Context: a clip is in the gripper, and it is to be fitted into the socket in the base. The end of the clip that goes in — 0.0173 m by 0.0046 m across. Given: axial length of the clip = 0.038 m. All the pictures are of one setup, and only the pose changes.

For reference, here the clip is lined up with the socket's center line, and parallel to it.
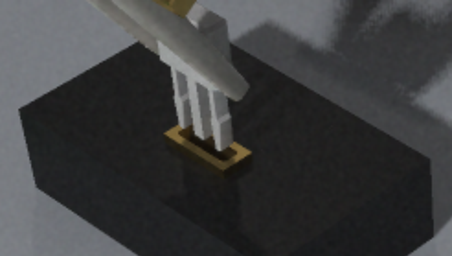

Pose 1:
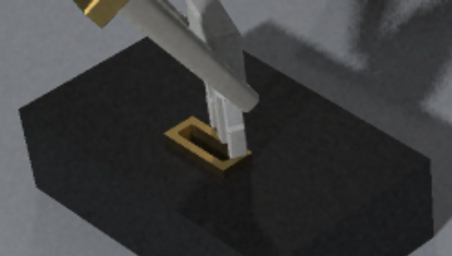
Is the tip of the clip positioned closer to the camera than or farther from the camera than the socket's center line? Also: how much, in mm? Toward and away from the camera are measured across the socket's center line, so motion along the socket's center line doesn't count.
0 mm
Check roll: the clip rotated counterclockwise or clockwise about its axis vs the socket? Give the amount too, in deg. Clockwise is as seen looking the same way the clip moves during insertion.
clockwise, 22 degrees
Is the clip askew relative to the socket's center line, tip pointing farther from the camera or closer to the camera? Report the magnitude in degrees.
0 degrees
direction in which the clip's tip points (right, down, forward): [-0.01, 0.69, 0.72]
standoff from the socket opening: 0 mm
